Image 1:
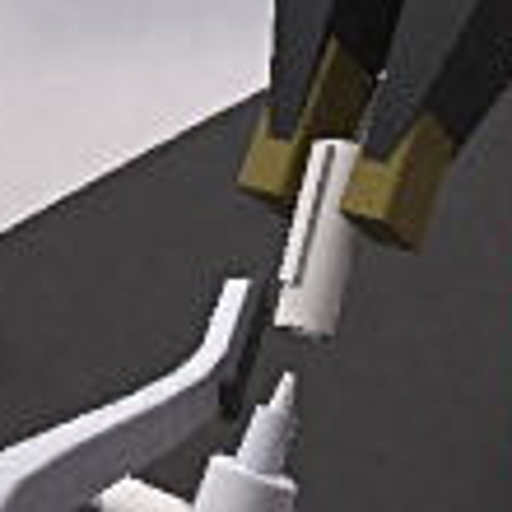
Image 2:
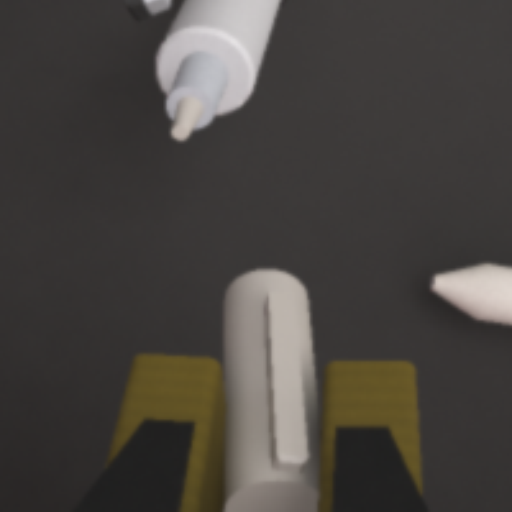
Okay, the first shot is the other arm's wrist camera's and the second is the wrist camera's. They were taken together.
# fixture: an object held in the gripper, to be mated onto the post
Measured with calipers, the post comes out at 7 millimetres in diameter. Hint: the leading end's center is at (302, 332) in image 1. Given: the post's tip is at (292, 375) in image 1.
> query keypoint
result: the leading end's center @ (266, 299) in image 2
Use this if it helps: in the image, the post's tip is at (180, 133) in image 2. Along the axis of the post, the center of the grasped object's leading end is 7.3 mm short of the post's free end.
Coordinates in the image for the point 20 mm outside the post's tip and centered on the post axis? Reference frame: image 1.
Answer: (341, 252)
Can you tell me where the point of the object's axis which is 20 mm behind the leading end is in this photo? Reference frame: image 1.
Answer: (329, 222)
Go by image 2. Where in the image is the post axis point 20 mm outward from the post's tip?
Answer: (141, 229)
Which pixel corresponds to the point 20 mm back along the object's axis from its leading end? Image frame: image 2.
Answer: (271, 415)
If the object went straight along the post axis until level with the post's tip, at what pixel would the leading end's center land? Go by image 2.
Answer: (273, 263)
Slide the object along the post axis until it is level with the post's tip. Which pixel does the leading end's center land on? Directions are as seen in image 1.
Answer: (287, 371)
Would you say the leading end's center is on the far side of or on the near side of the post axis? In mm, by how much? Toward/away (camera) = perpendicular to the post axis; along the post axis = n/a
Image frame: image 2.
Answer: 15.9 mm to the far side
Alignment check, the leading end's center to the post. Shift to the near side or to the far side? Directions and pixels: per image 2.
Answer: near side
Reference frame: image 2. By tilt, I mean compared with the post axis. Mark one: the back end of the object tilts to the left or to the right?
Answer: right
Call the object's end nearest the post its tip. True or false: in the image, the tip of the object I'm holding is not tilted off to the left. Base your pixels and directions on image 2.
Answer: False
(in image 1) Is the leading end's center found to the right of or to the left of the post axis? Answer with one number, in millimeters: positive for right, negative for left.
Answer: -1.0
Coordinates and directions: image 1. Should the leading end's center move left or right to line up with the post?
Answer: right
